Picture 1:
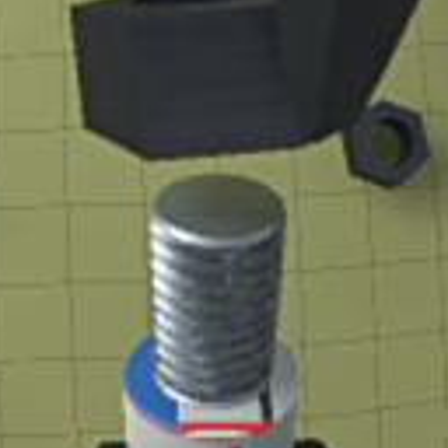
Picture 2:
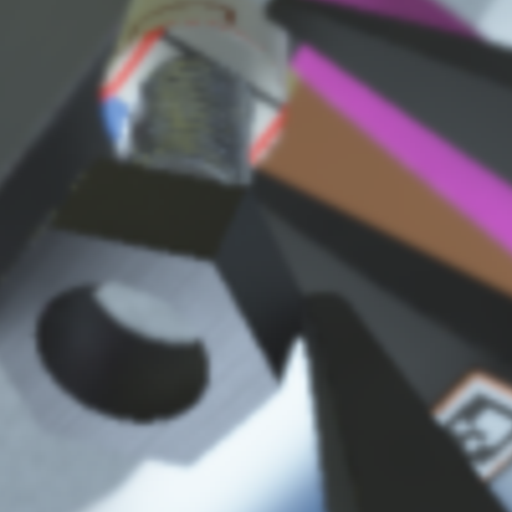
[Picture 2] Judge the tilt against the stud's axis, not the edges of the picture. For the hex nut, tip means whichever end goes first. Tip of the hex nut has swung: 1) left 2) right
2

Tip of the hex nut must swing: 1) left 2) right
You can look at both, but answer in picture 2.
1

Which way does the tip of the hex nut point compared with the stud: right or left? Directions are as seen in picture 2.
Right
